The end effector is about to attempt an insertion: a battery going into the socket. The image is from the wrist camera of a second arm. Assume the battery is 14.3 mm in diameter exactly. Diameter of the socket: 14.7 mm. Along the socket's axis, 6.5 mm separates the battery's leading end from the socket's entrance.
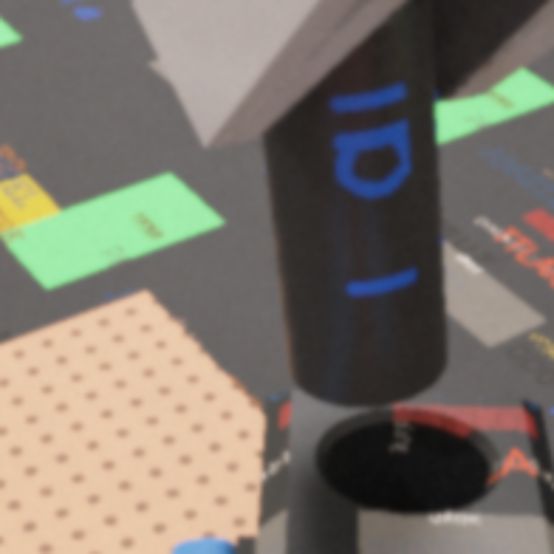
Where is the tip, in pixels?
(368, 361)
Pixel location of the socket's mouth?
(408, 459)
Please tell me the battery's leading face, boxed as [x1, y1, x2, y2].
[288, 314, 448, 412]
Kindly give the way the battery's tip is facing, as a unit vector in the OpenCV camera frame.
[0.08, 0.84, 0.53]
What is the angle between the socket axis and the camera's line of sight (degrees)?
55°
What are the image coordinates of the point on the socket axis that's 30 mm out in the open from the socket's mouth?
(430, 146)
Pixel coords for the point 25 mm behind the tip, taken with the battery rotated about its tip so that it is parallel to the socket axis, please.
(383, 100)
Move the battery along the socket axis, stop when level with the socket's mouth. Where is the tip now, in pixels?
(364, 422)
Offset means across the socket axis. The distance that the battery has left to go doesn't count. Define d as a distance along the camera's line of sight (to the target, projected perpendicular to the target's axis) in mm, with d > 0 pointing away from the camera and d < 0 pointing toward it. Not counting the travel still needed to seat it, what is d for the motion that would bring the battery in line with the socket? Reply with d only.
-5
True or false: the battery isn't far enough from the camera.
False
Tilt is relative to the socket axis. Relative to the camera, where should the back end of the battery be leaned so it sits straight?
Away from the camera
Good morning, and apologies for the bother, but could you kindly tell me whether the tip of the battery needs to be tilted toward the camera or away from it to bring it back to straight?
Toward
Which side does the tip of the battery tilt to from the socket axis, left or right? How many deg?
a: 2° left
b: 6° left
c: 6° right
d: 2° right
c
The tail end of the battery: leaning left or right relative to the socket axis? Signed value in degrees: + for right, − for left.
-6
